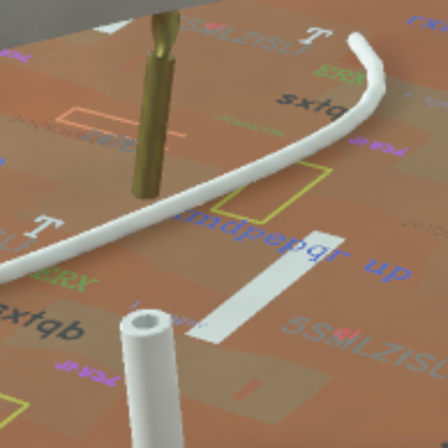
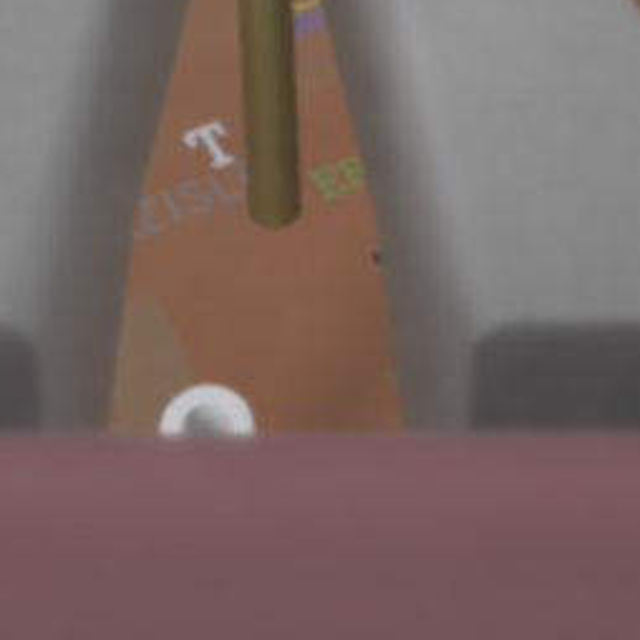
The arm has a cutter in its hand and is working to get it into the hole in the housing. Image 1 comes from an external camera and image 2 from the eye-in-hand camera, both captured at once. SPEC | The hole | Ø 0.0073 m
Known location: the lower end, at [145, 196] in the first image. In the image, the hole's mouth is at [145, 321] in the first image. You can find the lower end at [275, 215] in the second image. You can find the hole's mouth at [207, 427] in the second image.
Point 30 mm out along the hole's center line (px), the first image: [135, 220]
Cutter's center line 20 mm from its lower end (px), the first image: [154, 119]
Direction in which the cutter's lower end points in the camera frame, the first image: [-0.14, 0.93, 0.33]
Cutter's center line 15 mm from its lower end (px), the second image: [270, 107]
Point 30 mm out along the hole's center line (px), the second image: [204, 274]
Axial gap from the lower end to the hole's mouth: 41.5 mm
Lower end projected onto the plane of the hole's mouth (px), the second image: [272, 433]
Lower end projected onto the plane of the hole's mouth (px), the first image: [159, 338]

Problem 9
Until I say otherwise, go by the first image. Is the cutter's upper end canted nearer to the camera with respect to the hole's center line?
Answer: No

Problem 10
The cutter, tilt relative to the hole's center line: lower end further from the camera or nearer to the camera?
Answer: Nearer

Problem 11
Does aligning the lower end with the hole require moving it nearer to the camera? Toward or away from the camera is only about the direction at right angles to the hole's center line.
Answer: No

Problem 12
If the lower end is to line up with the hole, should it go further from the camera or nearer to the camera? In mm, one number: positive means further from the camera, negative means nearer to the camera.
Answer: 8.9

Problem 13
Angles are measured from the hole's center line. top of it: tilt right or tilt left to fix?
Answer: left

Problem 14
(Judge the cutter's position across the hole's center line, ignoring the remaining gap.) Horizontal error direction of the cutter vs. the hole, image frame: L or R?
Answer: R

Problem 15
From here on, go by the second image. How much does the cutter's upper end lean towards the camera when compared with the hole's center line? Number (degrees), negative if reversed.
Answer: -14
